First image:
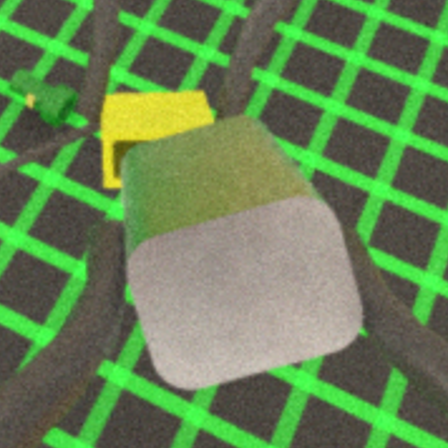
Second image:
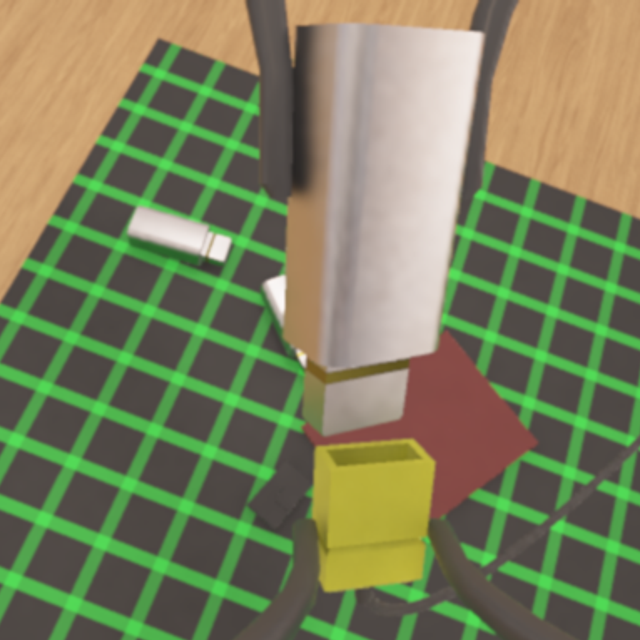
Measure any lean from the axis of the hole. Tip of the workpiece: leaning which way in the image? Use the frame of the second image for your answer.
Left
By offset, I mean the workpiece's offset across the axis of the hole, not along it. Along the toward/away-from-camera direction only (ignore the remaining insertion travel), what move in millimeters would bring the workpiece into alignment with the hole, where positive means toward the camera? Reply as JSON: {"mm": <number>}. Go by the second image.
{"mm": -4.1}
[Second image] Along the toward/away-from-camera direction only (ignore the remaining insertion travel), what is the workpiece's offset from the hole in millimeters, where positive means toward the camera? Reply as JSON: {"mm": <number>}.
{"mm": 4.1}
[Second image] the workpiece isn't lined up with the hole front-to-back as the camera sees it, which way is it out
forward, toward the camera
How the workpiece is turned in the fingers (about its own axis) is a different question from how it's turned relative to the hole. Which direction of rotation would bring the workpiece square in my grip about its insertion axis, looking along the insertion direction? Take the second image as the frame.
Clockwise
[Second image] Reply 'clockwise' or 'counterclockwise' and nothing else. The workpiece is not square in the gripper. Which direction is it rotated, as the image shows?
counterclockwise
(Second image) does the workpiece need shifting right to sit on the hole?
yes
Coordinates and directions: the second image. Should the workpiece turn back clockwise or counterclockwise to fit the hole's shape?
clockwise
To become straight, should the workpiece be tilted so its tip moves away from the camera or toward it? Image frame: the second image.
It should be tilted so its tip moves toward the camera.
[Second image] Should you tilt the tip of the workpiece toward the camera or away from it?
toward
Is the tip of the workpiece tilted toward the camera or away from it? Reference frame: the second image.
away
